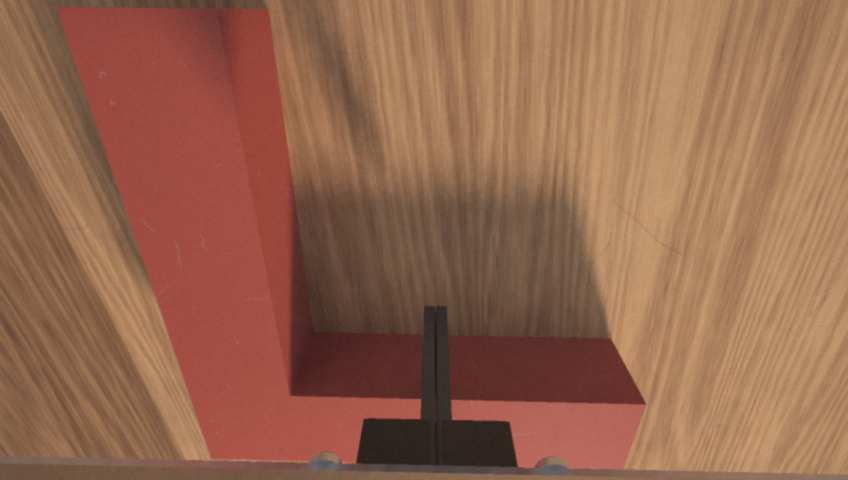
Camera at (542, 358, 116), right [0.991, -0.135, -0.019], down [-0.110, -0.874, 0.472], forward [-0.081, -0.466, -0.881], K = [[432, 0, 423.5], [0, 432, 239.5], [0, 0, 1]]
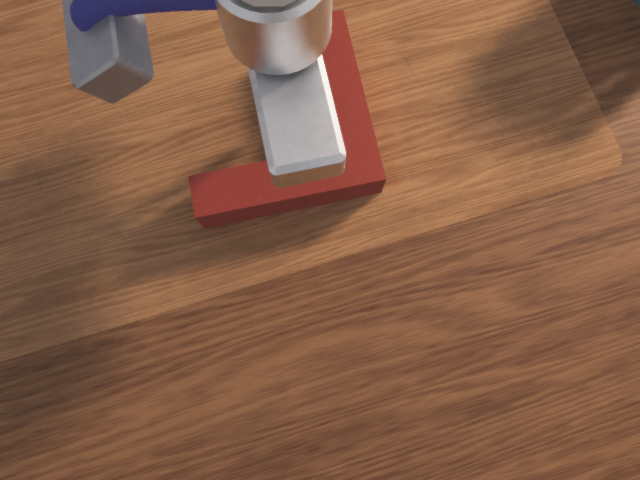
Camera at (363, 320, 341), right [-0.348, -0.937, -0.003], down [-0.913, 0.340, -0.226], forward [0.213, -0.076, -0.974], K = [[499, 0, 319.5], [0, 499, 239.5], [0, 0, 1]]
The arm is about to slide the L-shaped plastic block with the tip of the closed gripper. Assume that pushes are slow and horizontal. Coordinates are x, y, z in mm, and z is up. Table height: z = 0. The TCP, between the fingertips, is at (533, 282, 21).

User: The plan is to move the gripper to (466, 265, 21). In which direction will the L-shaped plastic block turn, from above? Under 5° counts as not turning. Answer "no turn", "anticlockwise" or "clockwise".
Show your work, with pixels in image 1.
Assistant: The push goes from (435, 319) to (225, 383).
In image 1, it goes mostly left.
The center of mass is at (345, 330). Projected to the push's height, it's at (341, 346).
The push's line passes through the center of mass.
Pushing left, through the center of mass, slides it with almost no turn.
Answer: no turn

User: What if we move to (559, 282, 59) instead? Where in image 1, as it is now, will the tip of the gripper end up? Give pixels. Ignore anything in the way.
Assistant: (567, 431)

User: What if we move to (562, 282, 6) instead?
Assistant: (528, 279)

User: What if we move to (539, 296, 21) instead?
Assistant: (450, 276)

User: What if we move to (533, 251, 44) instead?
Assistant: (450, 468)
